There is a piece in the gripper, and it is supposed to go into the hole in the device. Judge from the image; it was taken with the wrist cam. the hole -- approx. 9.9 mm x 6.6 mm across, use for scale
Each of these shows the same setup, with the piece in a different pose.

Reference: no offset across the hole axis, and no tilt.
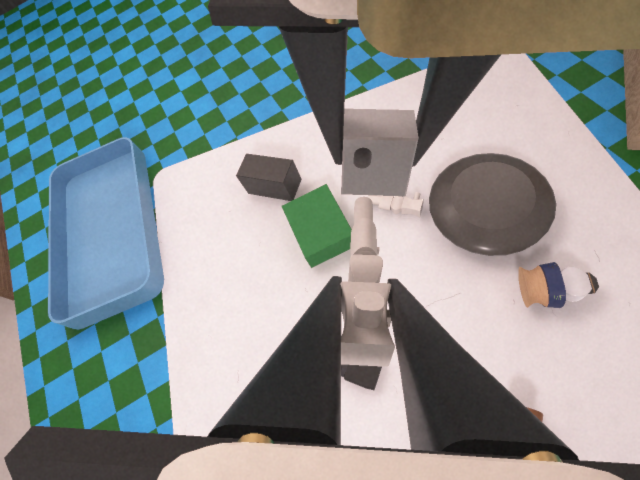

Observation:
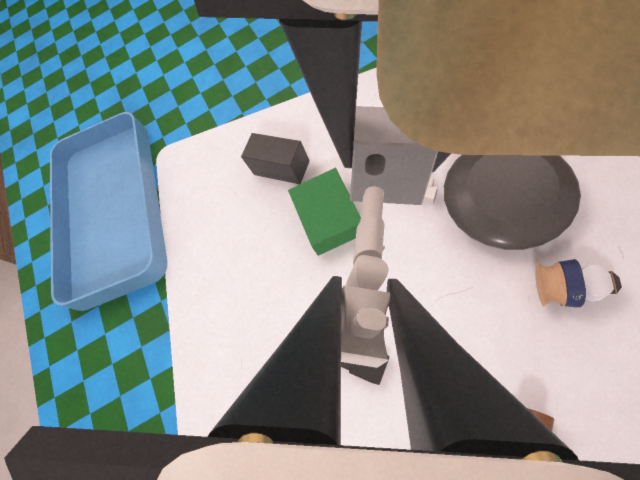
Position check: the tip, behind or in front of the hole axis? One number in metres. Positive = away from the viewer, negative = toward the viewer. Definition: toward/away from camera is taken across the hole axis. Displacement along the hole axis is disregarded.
0.003
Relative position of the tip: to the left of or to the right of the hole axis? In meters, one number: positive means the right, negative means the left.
0.000
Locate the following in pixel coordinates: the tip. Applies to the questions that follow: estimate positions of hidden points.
(373, 194)
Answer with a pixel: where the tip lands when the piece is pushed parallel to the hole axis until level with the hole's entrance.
(373, 170)

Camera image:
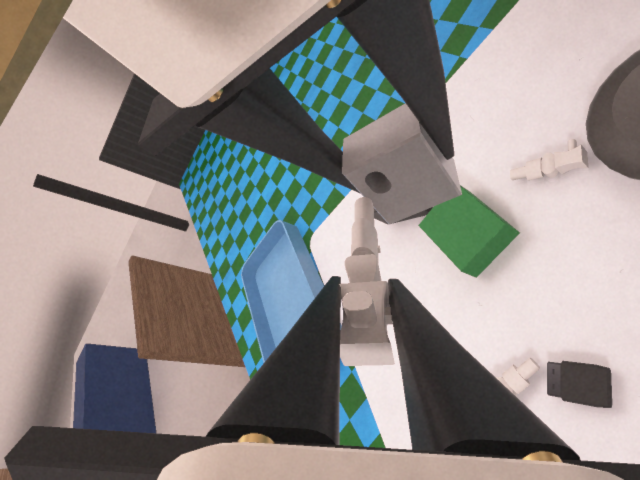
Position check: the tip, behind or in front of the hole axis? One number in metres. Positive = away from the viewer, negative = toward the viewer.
0.010
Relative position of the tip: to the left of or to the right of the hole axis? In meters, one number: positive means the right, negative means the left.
-0.005
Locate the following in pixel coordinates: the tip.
(364, 206)
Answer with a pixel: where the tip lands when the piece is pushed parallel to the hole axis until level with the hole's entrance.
(364, 206)

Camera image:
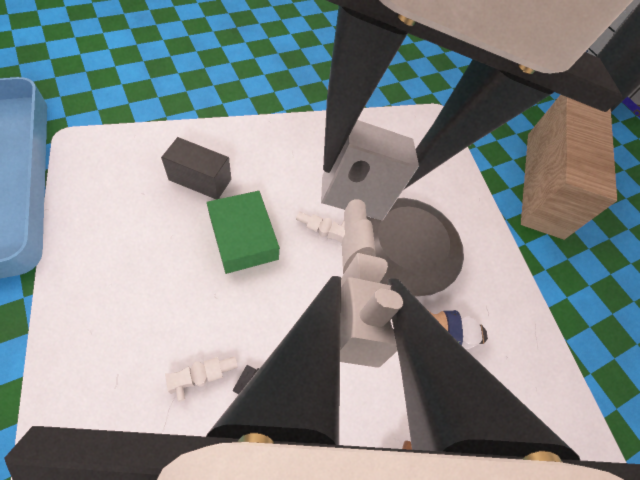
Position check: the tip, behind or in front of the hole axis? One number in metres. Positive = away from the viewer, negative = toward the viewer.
0.003
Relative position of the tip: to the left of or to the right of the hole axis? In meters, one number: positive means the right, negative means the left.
-0.002
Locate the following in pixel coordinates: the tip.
(354, 208)
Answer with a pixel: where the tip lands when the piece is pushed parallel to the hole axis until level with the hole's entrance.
(353, 179)

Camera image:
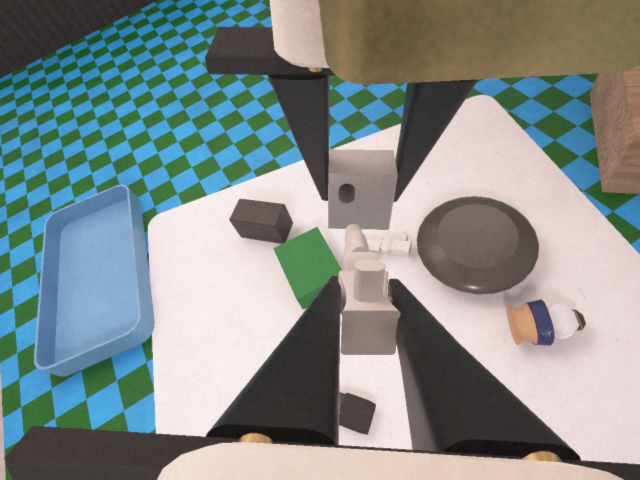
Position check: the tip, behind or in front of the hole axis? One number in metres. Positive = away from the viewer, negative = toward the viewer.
0.000
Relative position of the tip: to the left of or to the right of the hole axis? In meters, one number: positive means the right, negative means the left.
0.002
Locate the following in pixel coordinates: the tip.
(353, 235)
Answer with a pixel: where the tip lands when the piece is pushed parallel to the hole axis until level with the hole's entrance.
(351, 193)

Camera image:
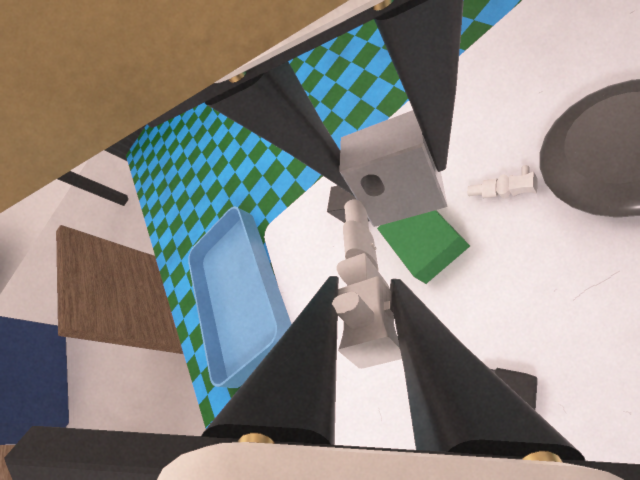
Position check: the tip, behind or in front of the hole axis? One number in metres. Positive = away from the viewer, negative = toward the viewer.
0.009
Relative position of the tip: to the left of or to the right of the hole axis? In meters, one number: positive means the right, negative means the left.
-0.006
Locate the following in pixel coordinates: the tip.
(355, 208)
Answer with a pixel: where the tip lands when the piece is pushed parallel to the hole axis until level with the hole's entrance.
(355, 205)

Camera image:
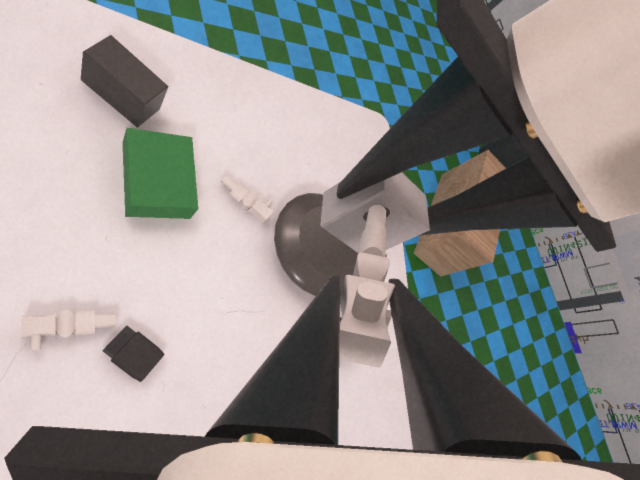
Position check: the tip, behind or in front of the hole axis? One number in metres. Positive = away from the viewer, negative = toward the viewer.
-0.001
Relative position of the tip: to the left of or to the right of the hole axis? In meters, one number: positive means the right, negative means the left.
0.000
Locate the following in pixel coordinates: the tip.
(376, 214)
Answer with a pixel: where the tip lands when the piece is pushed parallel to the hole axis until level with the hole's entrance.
(376, 212)

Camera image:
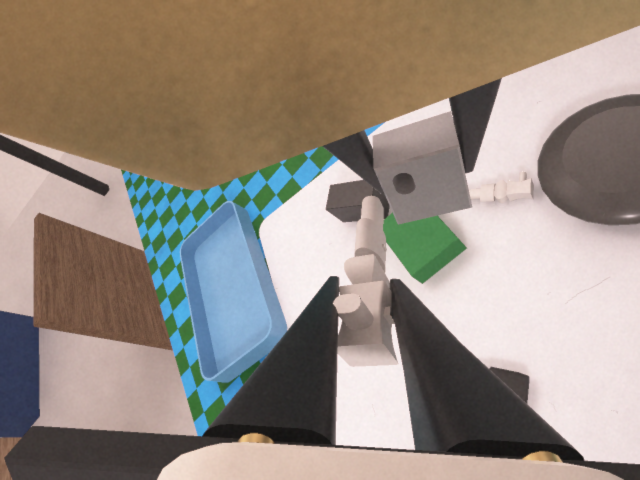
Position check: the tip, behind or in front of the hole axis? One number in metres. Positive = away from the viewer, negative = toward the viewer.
0.003
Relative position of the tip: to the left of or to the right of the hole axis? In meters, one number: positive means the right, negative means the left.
-0.011
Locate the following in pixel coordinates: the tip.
(373, 204)
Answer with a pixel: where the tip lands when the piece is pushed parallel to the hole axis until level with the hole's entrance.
(372, 193)
